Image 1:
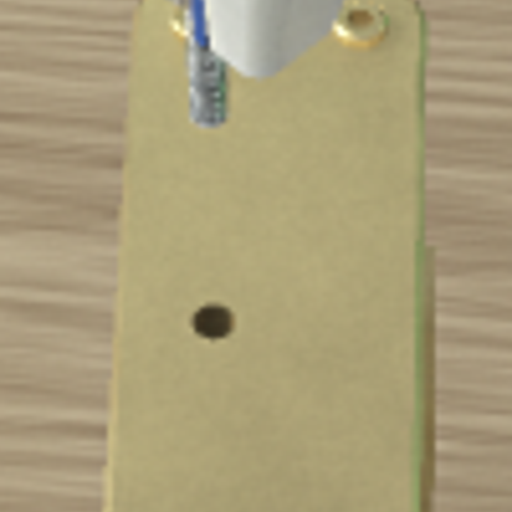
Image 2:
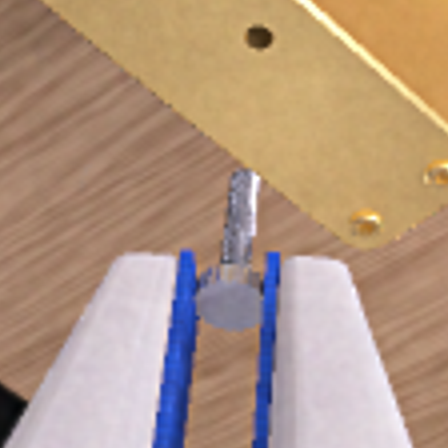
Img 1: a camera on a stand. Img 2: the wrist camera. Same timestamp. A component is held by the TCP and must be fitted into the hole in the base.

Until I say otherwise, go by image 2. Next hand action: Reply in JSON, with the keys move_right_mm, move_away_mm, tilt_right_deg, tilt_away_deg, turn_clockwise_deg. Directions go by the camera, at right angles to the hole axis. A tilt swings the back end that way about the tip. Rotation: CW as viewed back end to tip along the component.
{"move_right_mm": -0.5, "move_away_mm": -0.3, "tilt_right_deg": 0, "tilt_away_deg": 0, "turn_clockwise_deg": 0}
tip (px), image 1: (209, 115)
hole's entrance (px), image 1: (213, 322)
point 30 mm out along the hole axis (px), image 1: (208, 74)
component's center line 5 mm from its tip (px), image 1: (207, 72)
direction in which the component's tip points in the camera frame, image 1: [0.04, 0.69, 0.72]
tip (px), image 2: (244, 178)
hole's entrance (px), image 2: (259, 37)
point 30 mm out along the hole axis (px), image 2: (236, 211)
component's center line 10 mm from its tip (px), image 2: (237, 246)
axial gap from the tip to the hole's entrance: 0.0246 m
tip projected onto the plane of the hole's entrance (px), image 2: (262, 40)
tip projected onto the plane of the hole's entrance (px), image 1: (213, 316)
